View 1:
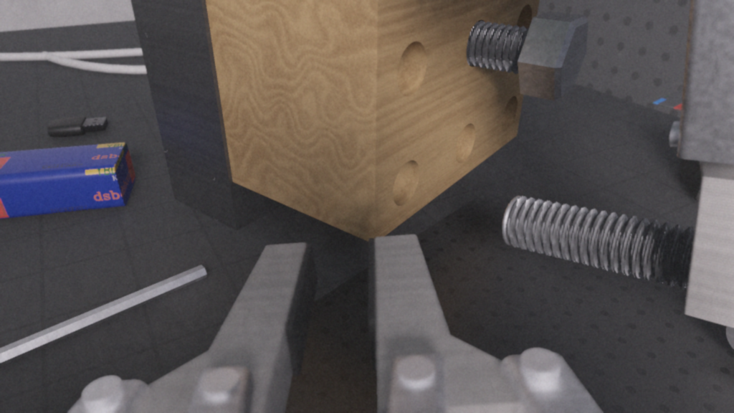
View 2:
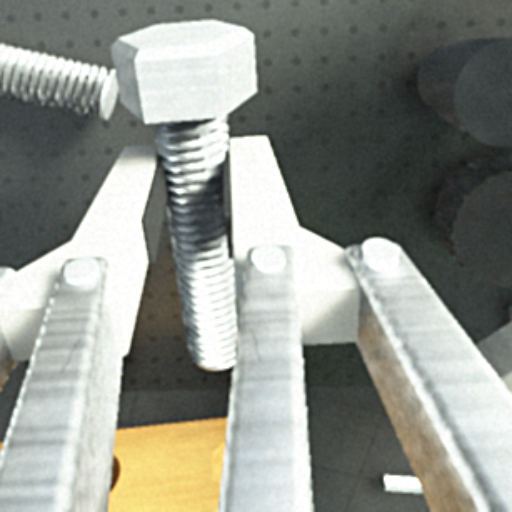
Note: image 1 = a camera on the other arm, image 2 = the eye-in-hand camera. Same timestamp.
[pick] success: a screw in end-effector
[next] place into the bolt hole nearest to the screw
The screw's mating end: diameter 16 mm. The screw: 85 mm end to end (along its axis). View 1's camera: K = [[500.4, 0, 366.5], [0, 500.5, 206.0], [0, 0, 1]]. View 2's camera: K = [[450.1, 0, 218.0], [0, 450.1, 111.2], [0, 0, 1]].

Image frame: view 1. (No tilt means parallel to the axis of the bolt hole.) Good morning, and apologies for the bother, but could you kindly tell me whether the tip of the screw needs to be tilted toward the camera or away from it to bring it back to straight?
Toward

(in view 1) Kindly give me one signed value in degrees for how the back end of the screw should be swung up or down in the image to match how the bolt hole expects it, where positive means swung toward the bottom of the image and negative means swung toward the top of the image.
+7°
